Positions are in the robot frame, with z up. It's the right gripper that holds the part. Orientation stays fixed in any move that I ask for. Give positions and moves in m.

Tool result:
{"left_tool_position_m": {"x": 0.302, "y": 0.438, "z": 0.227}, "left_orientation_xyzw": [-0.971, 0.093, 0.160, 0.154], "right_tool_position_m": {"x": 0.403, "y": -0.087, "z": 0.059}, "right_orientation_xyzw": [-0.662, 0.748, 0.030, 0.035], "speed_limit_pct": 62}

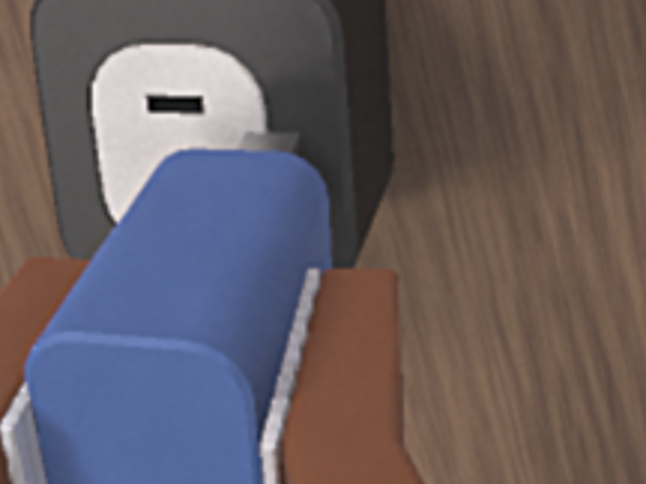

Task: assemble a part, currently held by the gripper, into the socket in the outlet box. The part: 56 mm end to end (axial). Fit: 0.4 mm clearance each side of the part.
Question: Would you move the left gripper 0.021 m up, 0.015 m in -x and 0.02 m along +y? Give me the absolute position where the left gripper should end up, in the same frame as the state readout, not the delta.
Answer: {"x": 0.287, "y": 0.458, "z": 0.248}
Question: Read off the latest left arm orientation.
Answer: [-0.971, 0.093, 0.160, 0.154]
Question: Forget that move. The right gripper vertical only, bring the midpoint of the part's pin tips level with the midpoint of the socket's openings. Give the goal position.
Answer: {"x": 0.403, "y": -0.087, "z": 0.059}
